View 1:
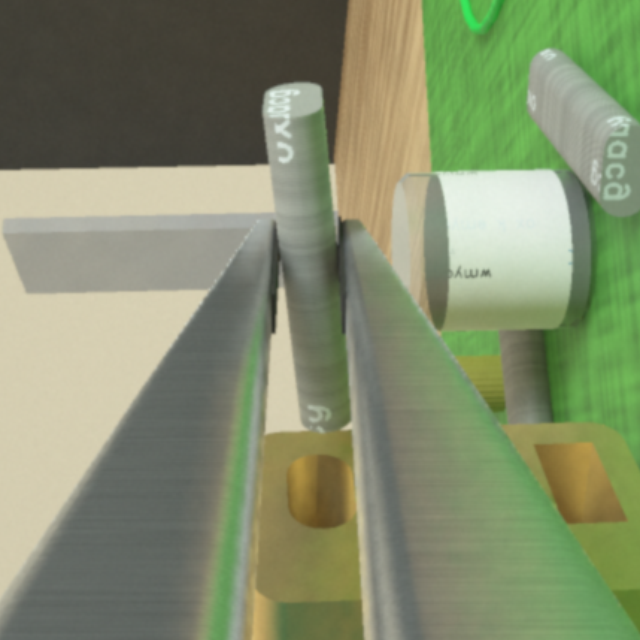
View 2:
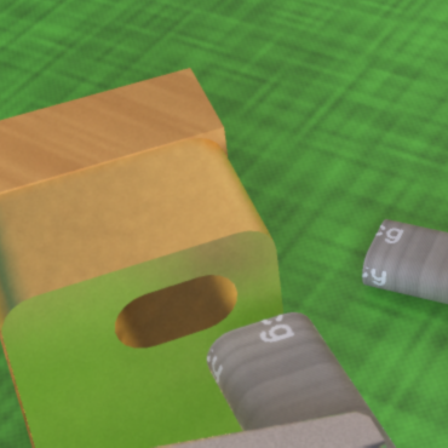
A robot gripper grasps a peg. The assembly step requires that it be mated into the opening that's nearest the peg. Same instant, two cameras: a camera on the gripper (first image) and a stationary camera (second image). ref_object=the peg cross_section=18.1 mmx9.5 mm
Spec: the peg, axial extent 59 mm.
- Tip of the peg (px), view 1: (326, 404)
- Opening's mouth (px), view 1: (320, 489)
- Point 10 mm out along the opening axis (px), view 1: (321, 444)
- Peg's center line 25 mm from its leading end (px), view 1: (312, 282)
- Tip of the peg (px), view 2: (260, 345)
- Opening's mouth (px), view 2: (176, 311)
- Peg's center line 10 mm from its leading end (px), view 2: (284, 383)
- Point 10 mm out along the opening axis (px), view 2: (195, 353)
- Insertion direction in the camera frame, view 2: [-0.38, -0.56, 0.74]
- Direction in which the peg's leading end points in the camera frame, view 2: [-0.41, -0.47, 0.78]
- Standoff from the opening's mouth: 11.2 mm
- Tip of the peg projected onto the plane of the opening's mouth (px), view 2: (237, 299)
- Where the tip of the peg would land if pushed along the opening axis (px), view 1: (325, 454)

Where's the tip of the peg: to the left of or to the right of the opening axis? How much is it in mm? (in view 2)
9.8 mm right

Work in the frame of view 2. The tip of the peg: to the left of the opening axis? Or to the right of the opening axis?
Right

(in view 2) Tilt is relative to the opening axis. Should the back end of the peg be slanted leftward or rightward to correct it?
It should be slanted leftward.

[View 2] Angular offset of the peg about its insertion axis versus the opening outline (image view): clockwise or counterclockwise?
clockwise

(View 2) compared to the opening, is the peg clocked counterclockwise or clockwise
clockwise

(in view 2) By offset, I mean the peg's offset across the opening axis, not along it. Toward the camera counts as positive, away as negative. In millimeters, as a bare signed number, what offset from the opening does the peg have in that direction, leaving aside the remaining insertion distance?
-3.6

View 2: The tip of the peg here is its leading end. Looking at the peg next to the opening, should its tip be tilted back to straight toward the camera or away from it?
Its tip should be tilted back toward the camera.

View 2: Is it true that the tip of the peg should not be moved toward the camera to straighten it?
No

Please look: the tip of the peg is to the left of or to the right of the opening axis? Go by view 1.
Right

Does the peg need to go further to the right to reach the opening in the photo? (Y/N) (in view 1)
N
